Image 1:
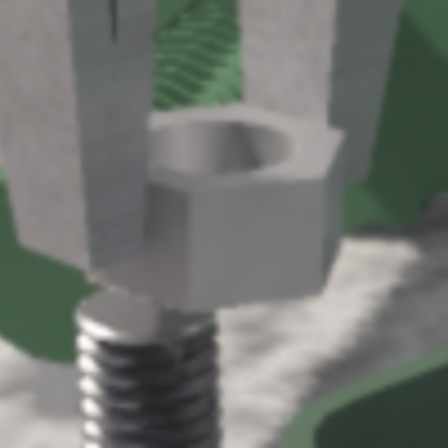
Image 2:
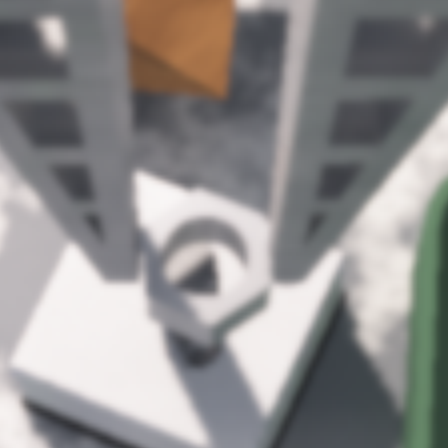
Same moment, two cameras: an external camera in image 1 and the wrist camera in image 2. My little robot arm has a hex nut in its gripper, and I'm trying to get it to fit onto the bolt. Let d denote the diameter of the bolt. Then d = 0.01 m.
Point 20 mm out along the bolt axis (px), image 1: (135, 29)
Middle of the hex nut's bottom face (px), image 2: (204, 281)
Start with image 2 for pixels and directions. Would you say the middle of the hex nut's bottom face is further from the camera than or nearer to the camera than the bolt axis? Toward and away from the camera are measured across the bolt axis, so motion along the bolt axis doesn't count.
Nearer
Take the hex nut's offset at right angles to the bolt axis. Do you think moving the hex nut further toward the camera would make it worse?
Yes
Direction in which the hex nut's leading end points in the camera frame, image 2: [0.05, 0.20, 0.98]
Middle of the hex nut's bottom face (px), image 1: (215, 265)
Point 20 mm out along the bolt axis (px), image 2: (172, 202)
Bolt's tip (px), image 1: (147, 307)
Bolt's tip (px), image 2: (182, 266)
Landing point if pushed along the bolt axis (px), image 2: (205, 290)
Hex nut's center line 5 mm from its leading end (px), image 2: (204, 266)
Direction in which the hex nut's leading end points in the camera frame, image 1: [0.00, 0.95, 0.32]
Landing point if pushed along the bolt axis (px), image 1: (216, 307)
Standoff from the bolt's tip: 3 mm
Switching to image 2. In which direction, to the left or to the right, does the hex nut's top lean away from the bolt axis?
Right
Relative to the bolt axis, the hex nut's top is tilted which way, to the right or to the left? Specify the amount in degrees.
Right, 3°
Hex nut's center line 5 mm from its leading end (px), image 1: (215, 195)
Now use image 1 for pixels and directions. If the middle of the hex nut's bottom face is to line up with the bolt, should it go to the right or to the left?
Left
